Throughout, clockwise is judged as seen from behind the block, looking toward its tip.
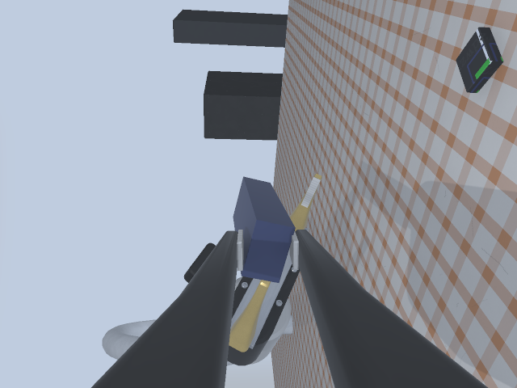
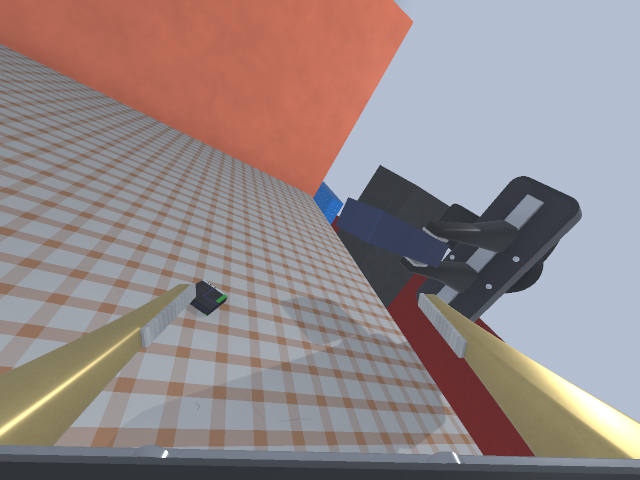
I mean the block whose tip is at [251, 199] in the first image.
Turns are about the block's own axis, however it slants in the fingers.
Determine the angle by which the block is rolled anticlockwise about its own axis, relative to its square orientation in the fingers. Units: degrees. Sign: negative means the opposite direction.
-15
